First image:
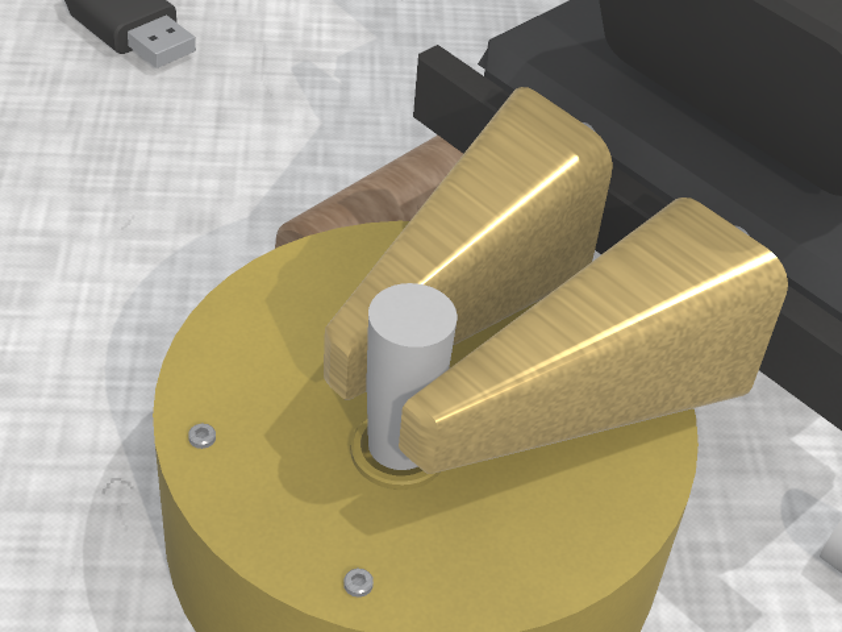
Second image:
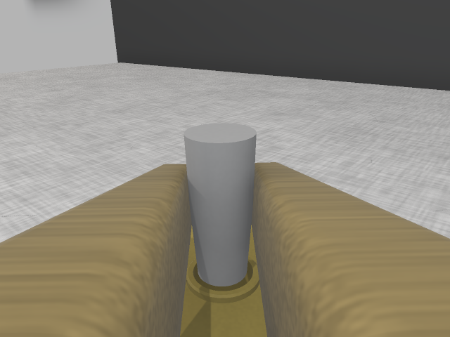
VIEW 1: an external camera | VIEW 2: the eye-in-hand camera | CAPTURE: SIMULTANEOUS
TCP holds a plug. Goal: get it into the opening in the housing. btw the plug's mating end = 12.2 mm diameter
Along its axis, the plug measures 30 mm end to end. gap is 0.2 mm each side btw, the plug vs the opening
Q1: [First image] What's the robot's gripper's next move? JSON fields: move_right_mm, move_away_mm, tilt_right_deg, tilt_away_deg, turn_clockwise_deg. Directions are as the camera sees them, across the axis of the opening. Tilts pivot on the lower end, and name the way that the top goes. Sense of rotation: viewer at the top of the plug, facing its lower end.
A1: {"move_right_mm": -0.1, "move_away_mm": 0.1, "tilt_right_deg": 0, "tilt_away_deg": 0, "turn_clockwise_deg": 0}
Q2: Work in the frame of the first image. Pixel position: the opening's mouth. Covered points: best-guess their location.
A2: (399, 444)
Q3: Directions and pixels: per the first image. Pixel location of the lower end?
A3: (400, 444)
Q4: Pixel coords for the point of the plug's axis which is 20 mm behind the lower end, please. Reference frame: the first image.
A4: (408, 360)
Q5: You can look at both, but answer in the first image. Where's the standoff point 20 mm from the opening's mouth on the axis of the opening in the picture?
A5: (407, 360)
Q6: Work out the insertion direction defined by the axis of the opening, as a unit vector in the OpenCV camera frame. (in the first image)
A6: [-0.07, 0.70, 0.71]
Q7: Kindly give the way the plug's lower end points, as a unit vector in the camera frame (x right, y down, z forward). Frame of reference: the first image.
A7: [-0.07, 0.70, 0.71]
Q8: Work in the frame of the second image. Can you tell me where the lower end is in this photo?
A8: (222, 269)
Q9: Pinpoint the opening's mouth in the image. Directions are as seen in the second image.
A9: (223, 270)
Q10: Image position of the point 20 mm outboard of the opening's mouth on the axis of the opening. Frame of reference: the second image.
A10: (221, 183)
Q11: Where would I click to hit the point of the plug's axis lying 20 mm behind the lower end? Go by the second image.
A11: (220, 183)
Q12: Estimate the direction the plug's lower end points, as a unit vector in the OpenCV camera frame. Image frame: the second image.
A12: [0.01, 0.93, 0.37]
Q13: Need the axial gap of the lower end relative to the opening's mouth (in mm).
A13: 0.2
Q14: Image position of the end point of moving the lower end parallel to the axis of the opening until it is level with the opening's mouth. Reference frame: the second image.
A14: (222, 270)
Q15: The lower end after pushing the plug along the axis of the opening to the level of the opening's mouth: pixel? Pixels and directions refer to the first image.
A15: (400, 445)
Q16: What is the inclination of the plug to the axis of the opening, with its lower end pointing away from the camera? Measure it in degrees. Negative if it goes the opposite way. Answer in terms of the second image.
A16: 0
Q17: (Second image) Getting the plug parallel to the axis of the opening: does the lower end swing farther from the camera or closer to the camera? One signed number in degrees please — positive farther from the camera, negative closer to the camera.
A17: 0
